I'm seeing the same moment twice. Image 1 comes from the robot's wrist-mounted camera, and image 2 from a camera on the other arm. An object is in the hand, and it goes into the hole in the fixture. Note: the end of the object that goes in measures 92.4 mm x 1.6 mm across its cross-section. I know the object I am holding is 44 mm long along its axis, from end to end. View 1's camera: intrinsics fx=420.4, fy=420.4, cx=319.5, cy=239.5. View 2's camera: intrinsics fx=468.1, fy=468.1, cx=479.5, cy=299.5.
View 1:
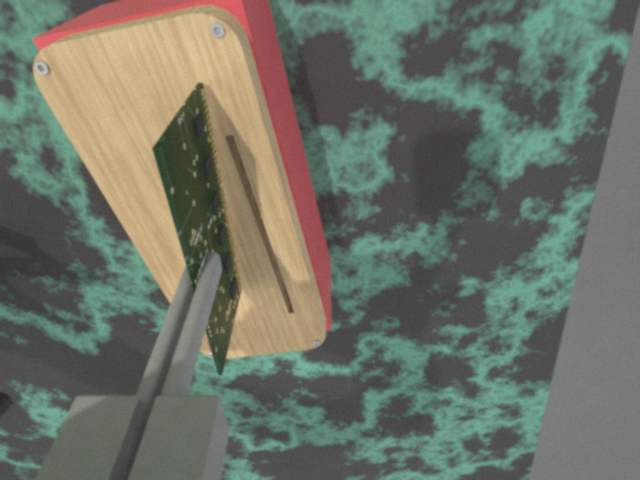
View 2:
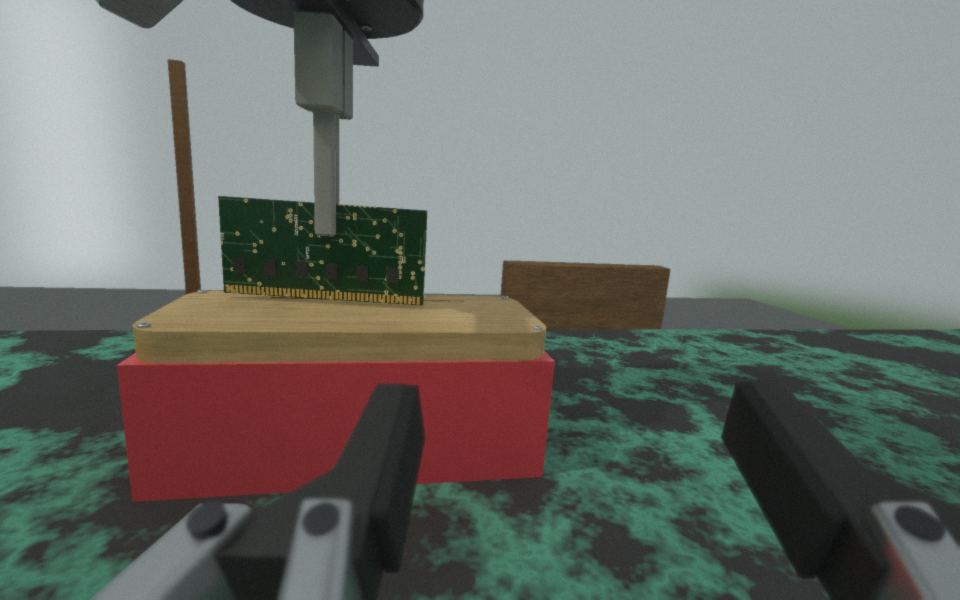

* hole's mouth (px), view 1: (265, 239)
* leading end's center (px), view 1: (224, 204)
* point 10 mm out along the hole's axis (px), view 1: (262, 255)
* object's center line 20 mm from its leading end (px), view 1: (212, 237)
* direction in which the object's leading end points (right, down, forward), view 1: [0.02, -0.64, 0.77]
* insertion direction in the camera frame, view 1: [0.01, -0.63, 0.77]
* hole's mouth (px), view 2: (371, 299)
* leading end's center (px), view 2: (324, 298)
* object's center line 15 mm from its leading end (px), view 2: (324, 267)
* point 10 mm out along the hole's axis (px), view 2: (371, 279)
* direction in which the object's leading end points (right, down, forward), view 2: [-0.07, 0.97, 0.23]
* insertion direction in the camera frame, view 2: [-0.06, 0.97, 0.22]
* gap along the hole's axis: 2.4 mm
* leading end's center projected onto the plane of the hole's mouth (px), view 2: (324, 303)
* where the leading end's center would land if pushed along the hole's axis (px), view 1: (225, 201)

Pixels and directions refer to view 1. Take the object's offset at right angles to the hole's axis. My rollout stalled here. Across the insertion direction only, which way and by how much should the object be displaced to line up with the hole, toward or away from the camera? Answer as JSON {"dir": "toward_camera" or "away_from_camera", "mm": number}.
{"dir": "away_from_camera", "mm": 13.7}

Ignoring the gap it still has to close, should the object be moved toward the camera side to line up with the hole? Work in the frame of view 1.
No

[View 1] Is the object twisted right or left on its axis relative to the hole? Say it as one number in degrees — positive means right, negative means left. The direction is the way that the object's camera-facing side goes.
10

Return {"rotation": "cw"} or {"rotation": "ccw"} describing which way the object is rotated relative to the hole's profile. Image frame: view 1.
{"rotation": "cw"}

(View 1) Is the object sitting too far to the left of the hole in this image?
Yes

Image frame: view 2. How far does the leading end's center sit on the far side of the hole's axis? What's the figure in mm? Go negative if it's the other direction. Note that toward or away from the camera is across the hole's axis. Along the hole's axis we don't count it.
-8.8

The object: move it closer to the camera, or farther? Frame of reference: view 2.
Farther
